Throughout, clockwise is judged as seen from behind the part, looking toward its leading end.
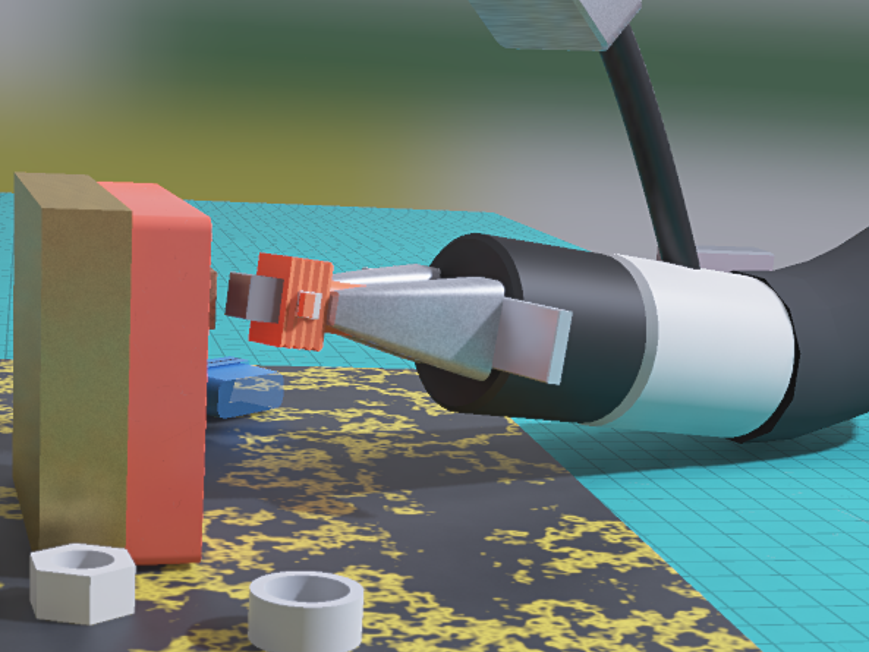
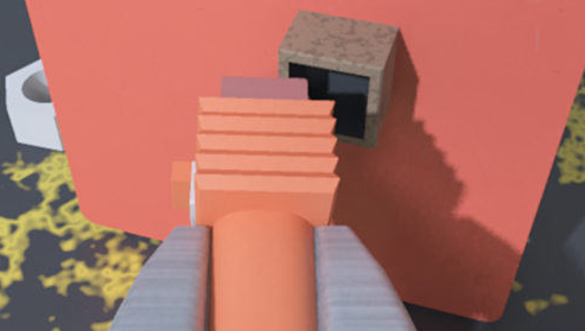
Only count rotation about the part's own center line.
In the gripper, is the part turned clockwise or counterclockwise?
clockwise
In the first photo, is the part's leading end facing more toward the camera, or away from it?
toward
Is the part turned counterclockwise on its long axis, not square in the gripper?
no
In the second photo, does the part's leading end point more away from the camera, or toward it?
away
